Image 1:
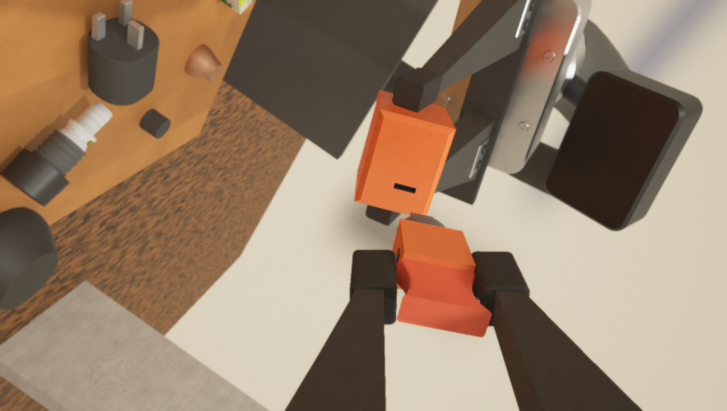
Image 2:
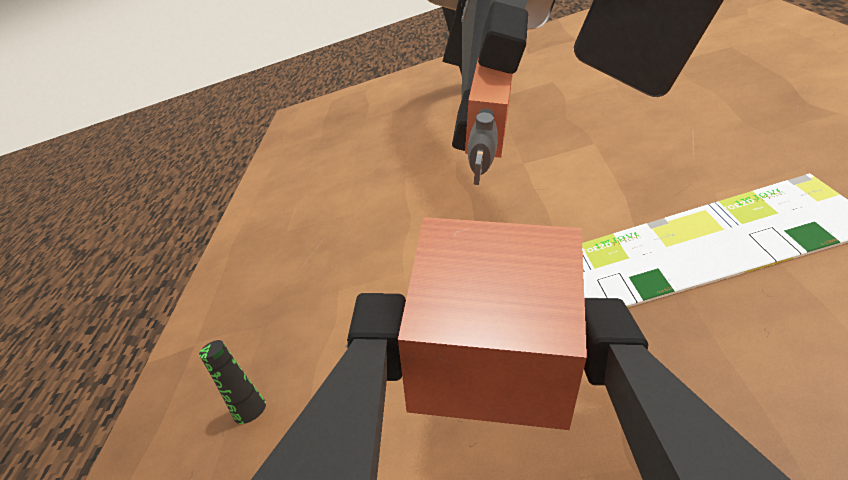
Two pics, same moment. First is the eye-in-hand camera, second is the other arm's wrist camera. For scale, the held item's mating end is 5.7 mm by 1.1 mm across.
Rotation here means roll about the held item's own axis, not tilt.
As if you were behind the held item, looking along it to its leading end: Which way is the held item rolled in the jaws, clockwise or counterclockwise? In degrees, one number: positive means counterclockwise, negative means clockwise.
-12
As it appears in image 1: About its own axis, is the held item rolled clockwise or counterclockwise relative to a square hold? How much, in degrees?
12 degrees clockwise
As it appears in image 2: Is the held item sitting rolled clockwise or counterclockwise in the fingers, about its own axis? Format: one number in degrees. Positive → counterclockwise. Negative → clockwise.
12
